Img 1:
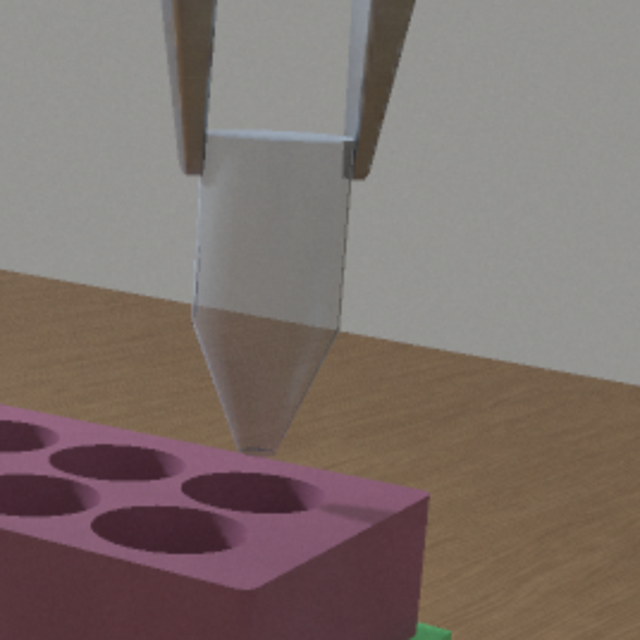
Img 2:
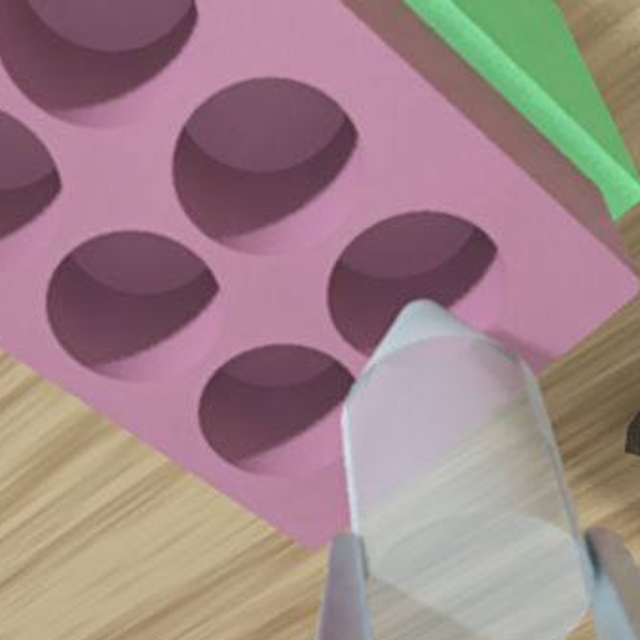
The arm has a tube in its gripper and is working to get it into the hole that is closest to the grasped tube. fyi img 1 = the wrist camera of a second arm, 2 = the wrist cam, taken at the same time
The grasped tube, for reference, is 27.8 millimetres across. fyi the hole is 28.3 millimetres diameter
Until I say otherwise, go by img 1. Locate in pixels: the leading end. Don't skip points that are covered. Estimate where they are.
(256, 452)
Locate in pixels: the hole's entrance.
(253, 492)
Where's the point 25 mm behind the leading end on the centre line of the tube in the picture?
(265, 324)
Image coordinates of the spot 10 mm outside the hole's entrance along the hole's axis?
(257, 442)
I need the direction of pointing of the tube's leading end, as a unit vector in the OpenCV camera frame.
[-0.04, 0.97, 0.23]
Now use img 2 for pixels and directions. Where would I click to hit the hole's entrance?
(416, 291)
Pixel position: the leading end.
(422, 319)
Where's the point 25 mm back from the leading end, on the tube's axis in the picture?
(441, 418)
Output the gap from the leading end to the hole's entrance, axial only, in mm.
7.9 mm
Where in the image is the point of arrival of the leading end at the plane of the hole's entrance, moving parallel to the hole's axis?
(416, 291)
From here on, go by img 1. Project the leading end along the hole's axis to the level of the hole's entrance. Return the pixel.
(253, 491)
